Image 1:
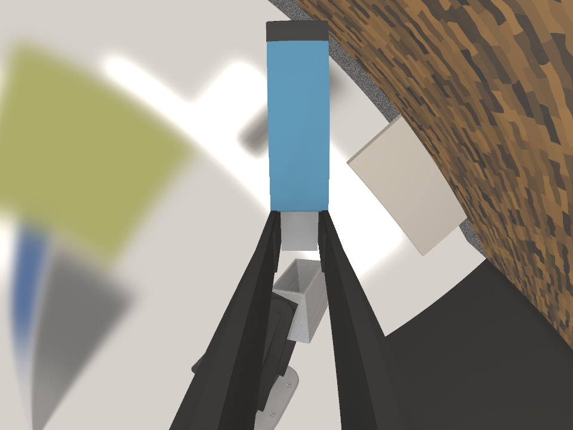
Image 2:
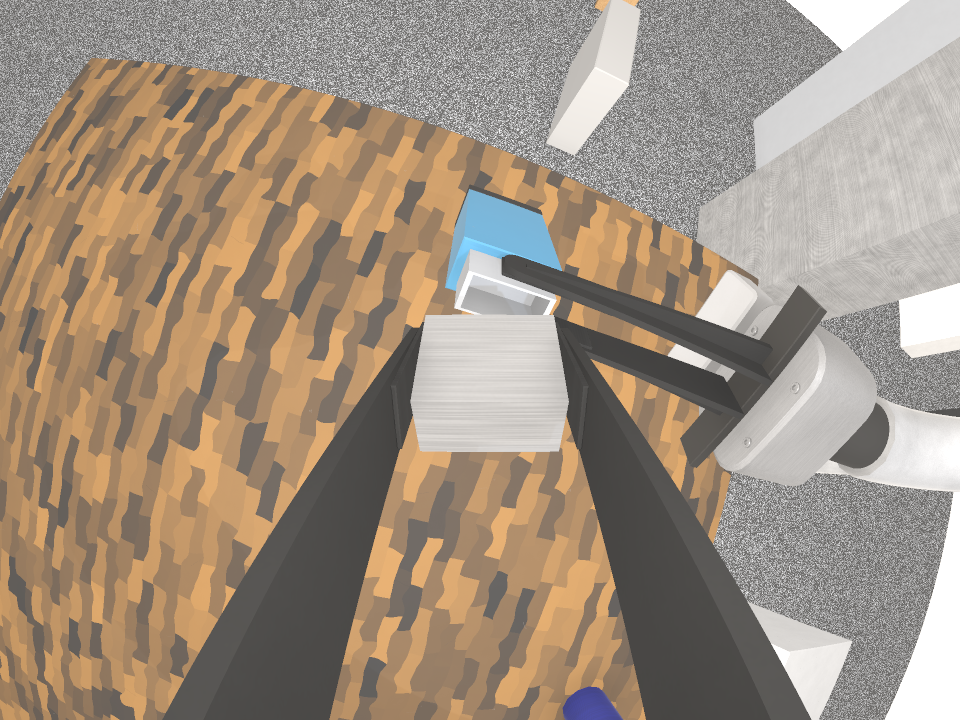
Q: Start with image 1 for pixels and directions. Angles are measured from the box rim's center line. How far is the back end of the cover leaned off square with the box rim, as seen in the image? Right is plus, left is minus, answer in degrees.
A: 5.2°

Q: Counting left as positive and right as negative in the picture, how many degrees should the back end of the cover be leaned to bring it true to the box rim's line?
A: 5.2°

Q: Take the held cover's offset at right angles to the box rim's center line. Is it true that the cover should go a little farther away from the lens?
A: No
